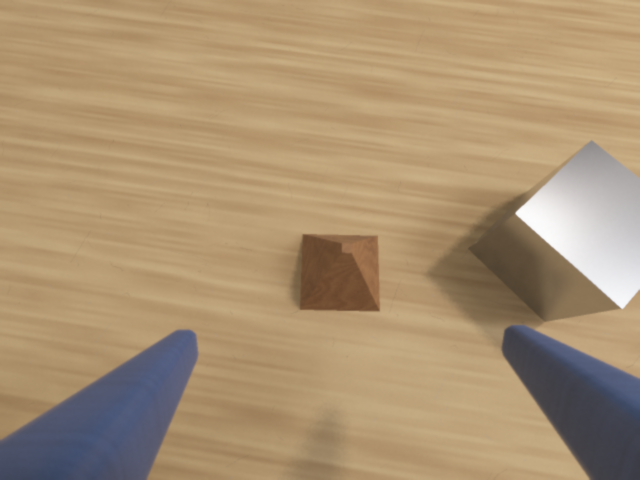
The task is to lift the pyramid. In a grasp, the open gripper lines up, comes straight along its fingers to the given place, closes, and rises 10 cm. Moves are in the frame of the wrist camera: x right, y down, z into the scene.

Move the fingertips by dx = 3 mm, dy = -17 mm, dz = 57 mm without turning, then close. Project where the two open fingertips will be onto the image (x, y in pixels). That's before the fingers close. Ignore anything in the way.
[248, 267] and [446, 265]

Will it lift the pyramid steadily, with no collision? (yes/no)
no

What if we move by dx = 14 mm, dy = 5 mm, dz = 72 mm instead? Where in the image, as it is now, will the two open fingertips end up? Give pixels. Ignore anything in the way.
[278, 313] and [459, 310]

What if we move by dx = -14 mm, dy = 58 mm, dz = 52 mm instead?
[202, 452] and [408, 448]

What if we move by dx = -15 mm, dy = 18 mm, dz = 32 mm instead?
[183, 370] and [418, 366]
